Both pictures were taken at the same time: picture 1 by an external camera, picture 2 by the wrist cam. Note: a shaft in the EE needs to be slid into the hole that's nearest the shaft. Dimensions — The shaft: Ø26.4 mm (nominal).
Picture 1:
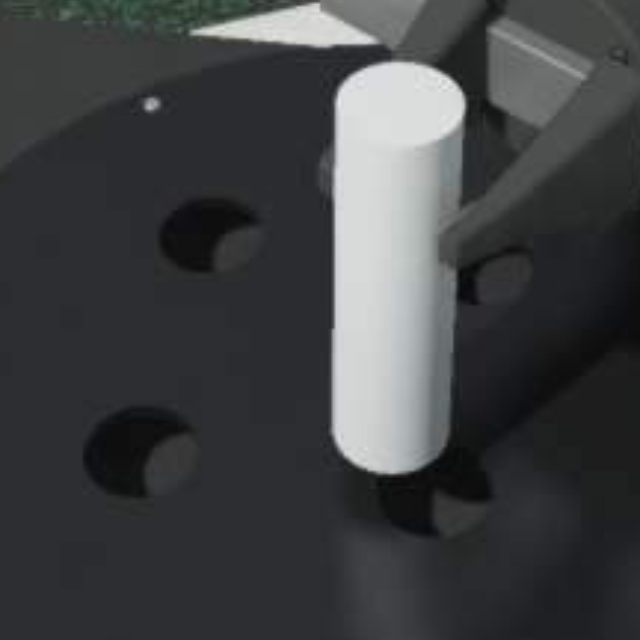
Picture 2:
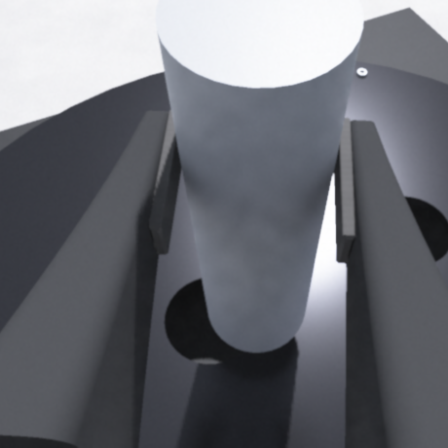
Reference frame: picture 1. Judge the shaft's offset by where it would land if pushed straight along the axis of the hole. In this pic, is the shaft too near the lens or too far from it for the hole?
Too far
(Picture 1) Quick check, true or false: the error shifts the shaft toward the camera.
False
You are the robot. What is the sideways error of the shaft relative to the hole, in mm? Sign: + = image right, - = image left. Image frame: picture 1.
-9.3 mm
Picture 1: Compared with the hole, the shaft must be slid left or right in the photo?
Right
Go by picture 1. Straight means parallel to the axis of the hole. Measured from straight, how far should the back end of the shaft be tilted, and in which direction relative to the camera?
3°, toward the camera
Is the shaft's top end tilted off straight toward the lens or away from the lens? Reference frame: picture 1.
Away from the lens, 3 degrees.
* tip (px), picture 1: (390, 428)
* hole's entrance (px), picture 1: (434, 489)
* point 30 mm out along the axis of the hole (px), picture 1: (431, 403)
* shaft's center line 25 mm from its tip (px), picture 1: (393, 351)
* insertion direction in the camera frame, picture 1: [0.05, 0.80, 0.60]
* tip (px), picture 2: (256, 303)
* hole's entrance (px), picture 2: (211, 318)
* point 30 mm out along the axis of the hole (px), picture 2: (205, 264)
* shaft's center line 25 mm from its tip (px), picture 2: (257, 262)
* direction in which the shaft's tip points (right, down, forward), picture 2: [-0.01, 0.56, 0.83]
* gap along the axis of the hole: 11.3 mm
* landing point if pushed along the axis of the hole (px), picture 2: (256, 321)
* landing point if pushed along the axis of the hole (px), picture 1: (392, 460)
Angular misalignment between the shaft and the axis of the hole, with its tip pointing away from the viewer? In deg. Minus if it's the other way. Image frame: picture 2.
+4
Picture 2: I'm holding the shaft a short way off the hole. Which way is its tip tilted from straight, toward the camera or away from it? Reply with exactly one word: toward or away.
away
